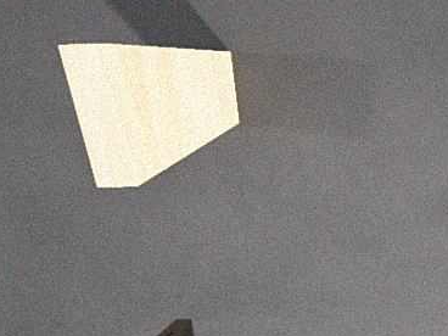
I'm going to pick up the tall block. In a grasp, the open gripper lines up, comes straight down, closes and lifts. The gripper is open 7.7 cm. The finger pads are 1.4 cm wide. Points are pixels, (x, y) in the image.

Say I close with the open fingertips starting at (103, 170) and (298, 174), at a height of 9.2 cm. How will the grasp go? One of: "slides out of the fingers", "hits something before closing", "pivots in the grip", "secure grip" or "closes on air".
secure grip
